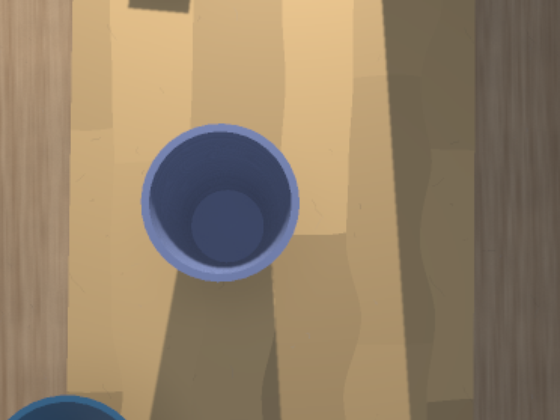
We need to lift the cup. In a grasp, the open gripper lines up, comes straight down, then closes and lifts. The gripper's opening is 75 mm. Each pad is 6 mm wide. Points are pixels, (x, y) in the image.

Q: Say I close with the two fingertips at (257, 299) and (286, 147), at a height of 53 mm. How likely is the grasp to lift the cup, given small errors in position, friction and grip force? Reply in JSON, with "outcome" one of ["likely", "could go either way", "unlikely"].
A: {"outcome": "could go either way"}
